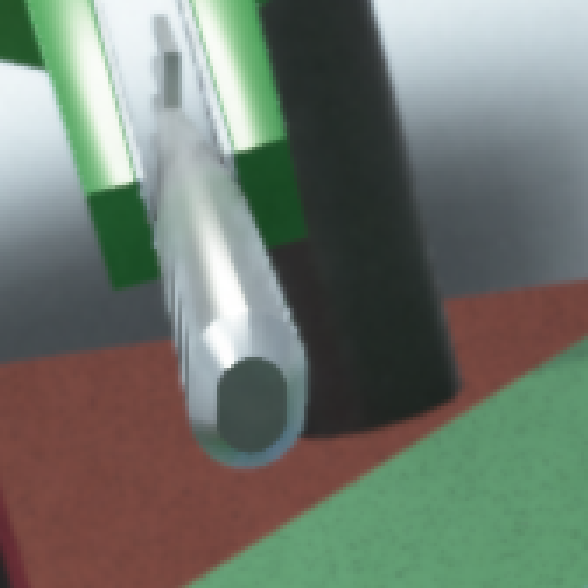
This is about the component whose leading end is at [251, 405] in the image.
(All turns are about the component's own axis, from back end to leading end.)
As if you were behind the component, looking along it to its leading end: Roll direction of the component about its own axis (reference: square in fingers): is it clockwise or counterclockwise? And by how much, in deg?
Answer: counterclockwise, 15 deg
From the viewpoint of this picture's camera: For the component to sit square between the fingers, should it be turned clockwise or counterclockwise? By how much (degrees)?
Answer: counterclockwise, 15 deg
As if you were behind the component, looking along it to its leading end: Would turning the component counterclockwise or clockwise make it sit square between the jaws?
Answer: clockwise
